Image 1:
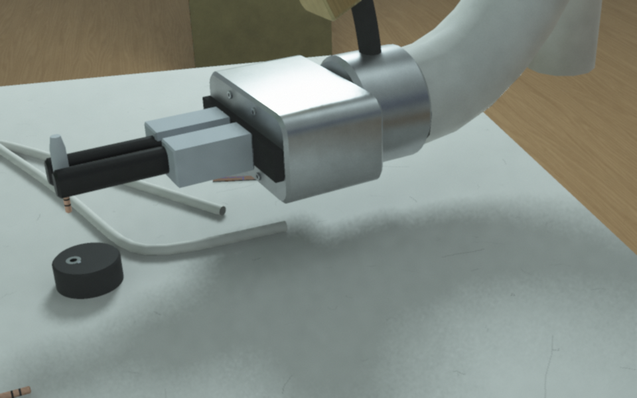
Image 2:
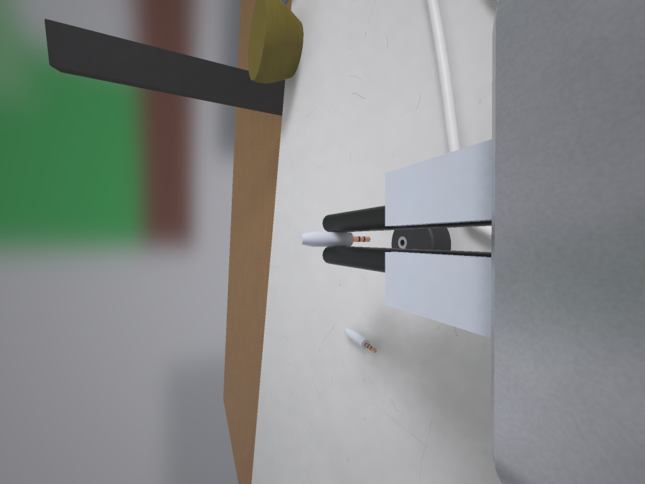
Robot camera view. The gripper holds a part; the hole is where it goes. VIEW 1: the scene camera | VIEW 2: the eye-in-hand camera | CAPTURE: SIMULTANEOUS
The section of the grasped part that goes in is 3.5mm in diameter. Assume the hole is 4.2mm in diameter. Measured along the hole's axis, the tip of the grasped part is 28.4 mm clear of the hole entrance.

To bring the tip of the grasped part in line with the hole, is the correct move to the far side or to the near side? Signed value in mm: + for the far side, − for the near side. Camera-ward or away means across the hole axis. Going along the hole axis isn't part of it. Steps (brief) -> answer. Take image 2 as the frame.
Image 2: leading end at (369,239), hole at (402,242)
Image 1: leading end at (68,212), hole at (73,260)
Let g be the gap along the axis, d the offset away from image 2's camera, and s the offset downward in image 2
s ≈ -2.4 mm
In image 2 it looks 19.4 mm out along the axis: 0.74 g + 0.67 d + 0.01 s = 19.4
In image 1 it looks 2.2 mm across the axis (right is positive): -0.99 d + 0.17 s = 2.2
Solving: g = 28.6 mm, d = -2.6 mm
So: 2.6
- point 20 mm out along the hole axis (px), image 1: (67,228)
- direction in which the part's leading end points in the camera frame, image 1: [0.03, 0.90, 0.44]
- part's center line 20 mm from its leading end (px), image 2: (340,239)
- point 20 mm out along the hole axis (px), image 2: (377,242)
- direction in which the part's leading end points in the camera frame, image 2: [0.89, -0.01, 0.45]
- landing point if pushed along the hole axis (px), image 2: (405,239)
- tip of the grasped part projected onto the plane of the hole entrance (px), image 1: (76,257)
